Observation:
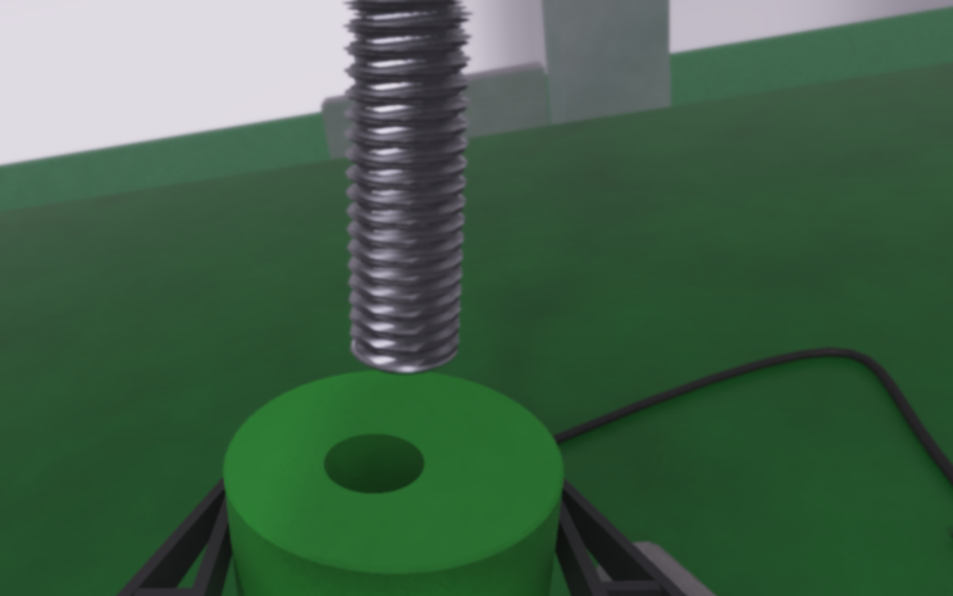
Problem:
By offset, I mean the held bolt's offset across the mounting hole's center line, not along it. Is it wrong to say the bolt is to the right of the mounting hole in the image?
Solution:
No
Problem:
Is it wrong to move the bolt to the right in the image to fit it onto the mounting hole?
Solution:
Yes
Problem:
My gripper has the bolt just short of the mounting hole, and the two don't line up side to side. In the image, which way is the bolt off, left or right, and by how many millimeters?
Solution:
Right, 4 mm
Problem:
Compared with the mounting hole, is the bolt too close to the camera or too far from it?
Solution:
Too close
